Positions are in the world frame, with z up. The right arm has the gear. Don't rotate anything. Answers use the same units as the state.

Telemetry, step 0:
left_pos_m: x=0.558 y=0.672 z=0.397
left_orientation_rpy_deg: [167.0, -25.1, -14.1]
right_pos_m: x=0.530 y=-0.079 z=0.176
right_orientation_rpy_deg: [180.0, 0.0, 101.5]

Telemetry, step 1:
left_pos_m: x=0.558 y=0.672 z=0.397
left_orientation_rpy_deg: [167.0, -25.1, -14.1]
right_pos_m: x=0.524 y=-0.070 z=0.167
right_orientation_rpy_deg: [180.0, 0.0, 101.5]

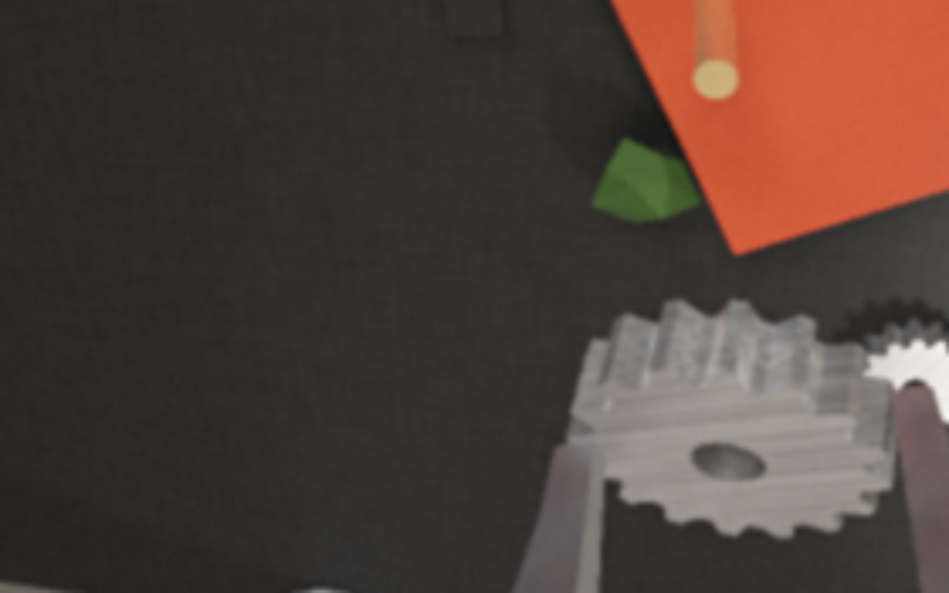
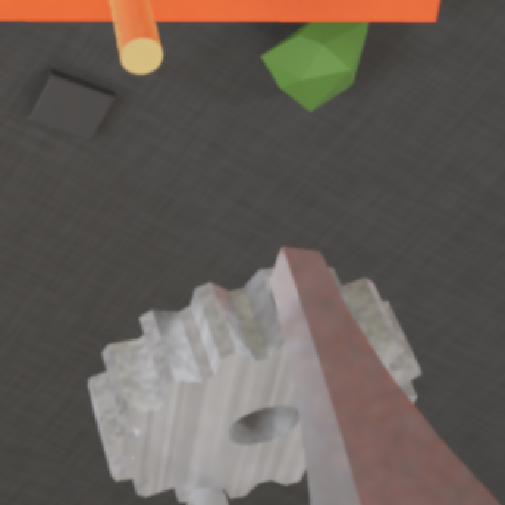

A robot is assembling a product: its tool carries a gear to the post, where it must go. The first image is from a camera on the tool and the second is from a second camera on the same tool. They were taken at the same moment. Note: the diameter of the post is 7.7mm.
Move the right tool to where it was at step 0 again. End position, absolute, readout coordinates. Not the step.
x=0.530 y=-0.079 z=0.176

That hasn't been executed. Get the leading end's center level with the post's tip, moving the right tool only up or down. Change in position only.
x=0.000 y=0.000 z=-0.080
